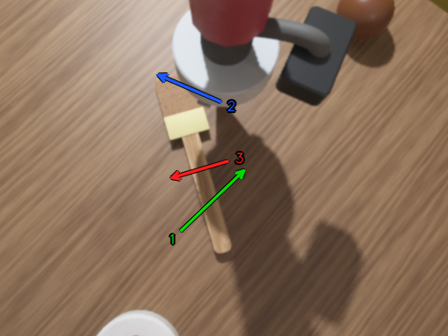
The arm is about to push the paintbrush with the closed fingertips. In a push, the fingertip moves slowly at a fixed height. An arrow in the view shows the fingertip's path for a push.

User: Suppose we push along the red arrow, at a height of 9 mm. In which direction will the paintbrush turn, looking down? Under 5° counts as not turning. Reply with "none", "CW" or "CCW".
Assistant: CW
